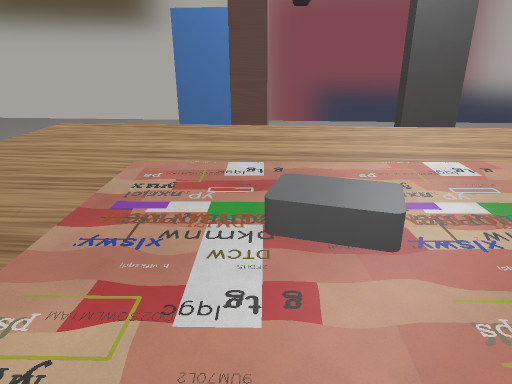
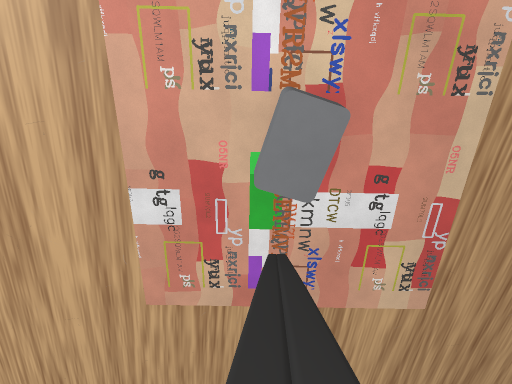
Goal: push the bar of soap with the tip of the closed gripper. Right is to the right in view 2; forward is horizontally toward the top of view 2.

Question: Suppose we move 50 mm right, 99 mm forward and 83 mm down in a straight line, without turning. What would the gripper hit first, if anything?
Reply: Nothing
